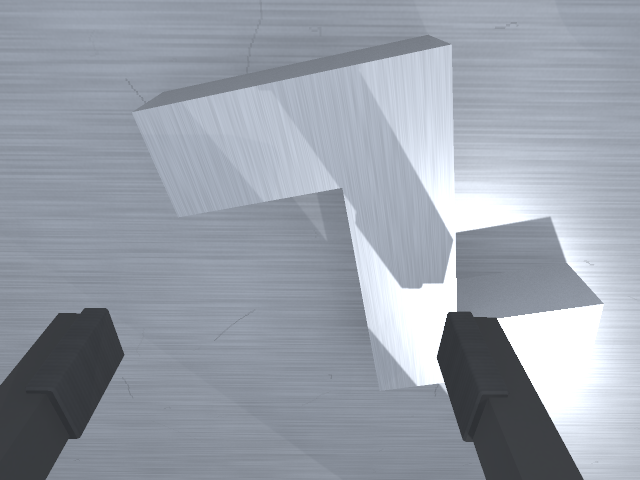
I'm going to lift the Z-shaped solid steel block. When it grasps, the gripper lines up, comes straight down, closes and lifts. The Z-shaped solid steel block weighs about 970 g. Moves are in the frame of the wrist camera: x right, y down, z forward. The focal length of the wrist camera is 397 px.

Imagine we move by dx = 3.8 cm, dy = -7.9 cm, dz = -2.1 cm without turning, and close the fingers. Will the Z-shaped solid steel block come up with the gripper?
No.

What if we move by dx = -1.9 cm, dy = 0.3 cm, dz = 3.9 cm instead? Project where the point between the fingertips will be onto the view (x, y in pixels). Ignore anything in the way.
(240, 316)

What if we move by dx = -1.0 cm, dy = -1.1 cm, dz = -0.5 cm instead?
(238, 297)

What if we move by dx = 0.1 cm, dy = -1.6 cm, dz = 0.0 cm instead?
(282, 277)
